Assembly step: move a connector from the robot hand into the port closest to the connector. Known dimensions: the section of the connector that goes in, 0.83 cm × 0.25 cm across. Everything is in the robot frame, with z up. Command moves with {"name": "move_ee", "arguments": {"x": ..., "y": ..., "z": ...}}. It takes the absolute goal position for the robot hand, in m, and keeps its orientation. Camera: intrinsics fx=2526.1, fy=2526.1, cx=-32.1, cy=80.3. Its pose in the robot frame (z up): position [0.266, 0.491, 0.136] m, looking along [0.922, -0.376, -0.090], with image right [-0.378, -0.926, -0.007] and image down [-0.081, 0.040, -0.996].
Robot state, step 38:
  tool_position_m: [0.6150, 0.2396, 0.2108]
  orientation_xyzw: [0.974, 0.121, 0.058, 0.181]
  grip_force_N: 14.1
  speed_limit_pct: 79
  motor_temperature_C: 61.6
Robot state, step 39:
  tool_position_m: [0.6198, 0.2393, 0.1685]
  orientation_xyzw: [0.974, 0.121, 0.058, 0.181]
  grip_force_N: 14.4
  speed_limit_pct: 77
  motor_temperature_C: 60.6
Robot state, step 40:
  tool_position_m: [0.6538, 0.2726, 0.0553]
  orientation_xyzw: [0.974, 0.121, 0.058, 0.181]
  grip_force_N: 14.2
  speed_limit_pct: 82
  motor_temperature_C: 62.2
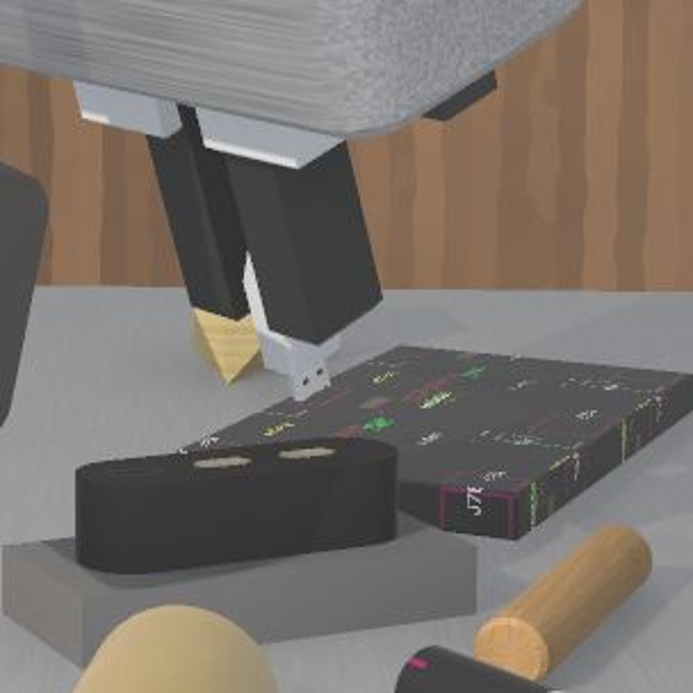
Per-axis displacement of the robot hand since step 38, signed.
[0.0388, 0.0330, -0.1555]

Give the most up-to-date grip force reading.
14.2 N
